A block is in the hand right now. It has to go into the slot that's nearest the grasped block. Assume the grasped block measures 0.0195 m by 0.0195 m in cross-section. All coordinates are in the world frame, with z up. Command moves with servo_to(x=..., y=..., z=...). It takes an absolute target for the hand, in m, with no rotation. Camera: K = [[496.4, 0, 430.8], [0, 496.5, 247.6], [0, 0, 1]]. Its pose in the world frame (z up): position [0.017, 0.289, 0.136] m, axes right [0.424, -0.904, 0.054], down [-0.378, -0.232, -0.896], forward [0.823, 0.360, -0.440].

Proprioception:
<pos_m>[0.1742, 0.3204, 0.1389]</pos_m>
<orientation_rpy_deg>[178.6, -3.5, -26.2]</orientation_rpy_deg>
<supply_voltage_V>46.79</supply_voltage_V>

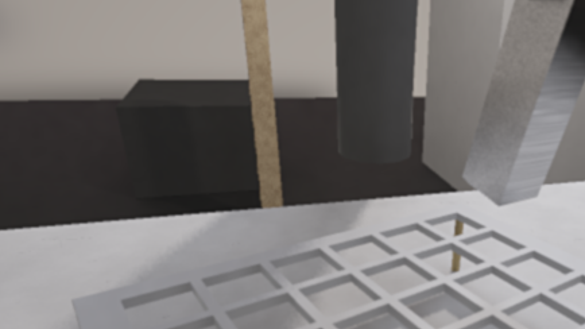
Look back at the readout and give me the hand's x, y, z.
[0.1742, 0.3204, 0.1389]
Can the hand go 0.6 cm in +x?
servo_to(x=0.1802, y=0.3204, z=0.1389)
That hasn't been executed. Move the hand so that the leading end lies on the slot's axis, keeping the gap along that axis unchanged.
servo_to(x=0.1762, y=0.3190, z=0.1389)
